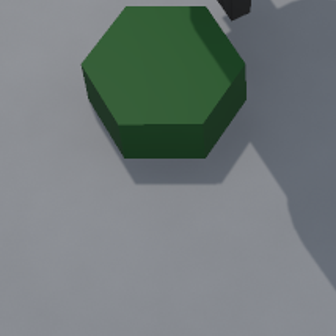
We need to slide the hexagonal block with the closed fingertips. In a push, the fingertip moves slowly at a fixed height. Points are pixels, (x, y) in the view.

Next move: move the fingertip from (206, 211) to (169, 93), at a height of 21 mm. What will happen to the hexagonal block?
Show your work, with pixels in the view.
In the view, it goes mostly up.
The center of mass is at (165, 82). Projected to the push's height, it's at (164, 72).
The push's line passes through the center of mass.
Pushing up, through the center of mass, slides it with almost no turn.
Answer: It slides along with almost no turn.
